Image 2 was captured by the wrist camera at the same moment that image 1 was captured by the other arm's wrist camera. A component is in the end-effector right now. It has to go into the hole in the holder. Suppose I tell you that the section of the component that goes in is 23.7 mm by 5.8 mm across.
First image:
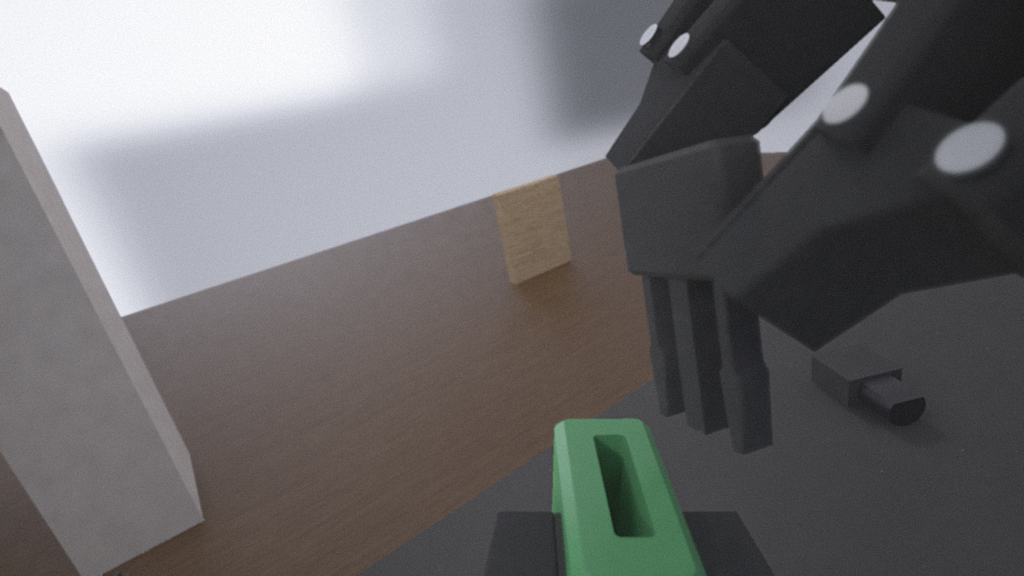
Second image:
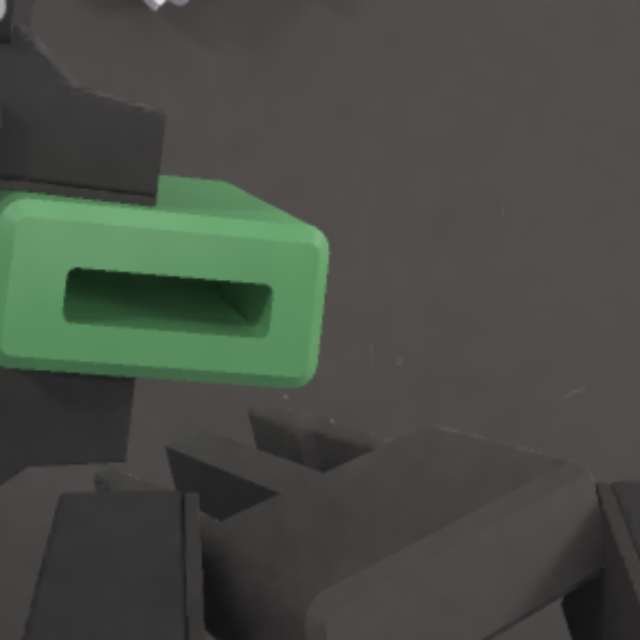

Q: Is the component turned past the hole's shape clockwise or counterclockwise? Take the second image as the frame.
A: counterclockwise
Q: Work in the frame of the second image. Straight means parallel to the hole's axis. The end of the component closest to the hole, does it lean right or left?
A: It leans left.
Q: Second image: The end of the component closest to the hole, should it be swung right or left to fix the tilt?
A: It should be swung right.
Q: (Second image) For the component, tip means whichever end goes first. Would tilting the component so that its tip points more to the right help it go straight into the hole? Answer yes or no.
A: yes
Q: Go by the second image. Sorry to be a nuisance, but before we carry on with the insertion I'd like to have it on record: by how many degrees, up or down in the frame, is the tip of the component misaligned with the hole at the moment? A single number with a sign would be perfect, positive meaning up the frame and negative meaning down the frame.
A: -7°
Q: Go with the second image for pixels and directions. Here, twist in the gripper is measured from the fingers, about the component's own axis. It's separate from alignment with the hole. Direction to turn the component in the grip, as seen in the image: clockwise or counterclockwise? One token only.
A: clockwise
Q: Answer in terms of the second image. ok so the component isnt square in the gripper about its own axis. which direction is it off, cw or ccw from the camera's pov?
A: ccw
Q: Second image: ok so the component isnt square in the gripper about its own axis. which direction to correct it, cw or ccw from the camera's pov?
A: cw
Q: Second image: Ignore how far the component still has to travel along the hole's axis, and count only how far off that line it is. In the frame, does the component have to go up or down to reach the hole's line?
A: It has to go up in the frame.
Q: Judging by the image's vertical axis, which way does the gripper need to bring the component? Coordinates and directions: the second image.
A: Up
